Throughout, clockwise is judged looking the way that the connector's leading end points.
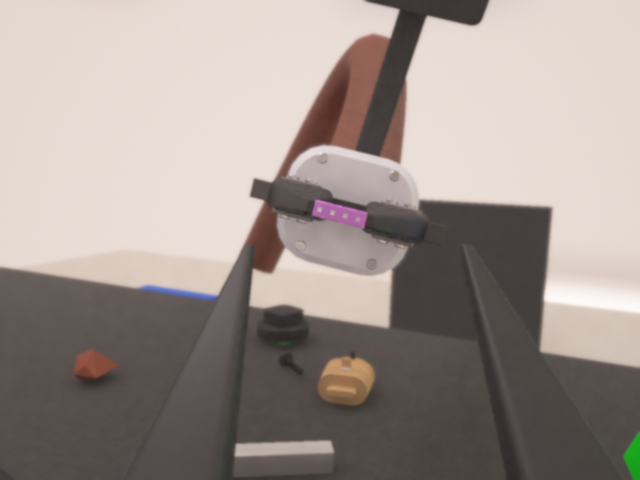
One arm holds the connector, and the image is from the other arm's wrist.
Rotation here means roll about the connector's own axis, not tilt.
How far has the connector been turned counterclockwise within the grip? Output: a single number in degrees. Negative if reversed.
0.0
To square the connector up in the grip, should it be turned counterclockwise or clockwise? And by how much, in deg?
0.0°
